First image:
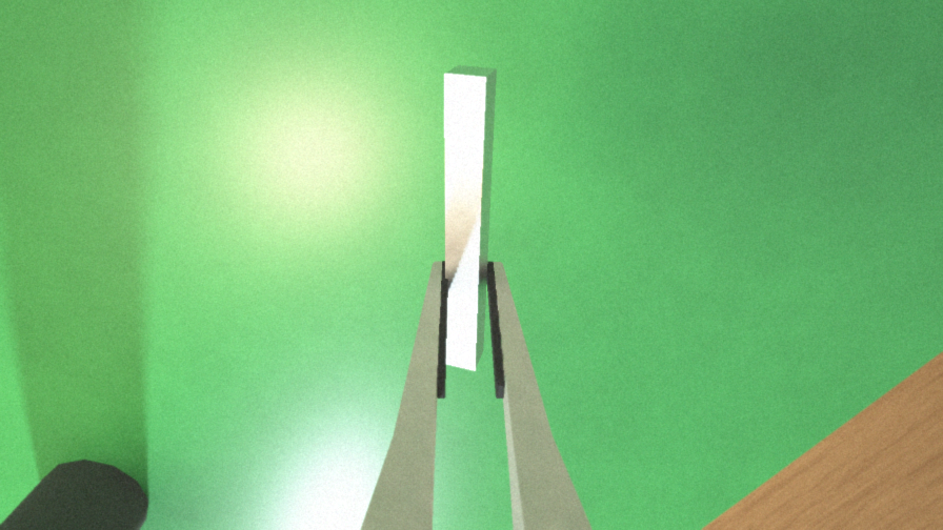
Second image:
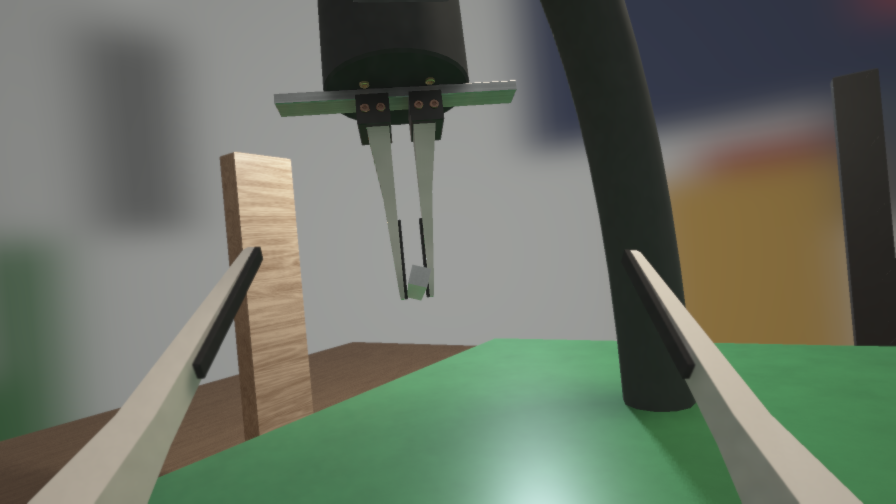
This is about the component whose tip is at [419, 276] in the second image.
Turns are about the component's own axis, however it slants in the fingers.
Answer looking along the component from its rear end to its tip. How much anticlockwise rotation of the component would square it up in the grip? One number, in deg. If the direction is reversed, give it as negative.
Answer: -18

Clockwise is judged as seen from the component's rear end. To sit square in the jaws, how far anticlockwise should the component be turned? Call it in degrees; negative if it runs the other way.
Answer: -18

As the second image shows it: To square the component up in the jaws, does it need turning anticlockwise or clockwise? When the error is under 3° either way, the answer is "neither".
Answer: anticlockwise

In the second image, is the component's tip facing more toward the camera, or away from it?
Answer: toward
